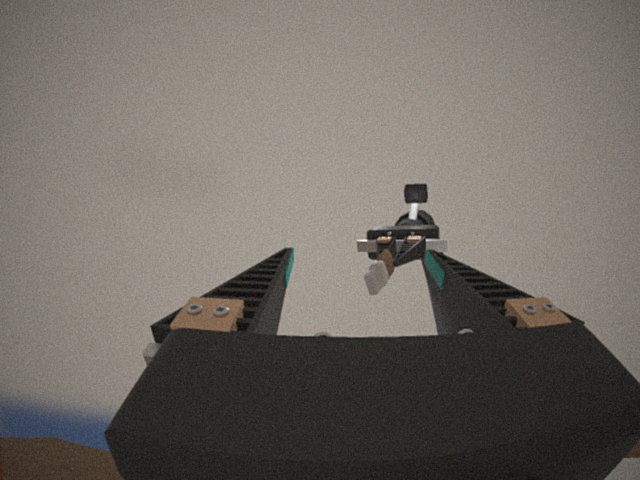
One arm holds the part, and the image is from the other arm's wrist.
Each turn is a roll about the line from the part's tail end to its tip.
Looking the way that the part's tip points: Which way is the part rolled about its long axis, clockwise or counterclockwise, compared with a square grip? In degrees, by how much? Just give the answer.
14° clockwise
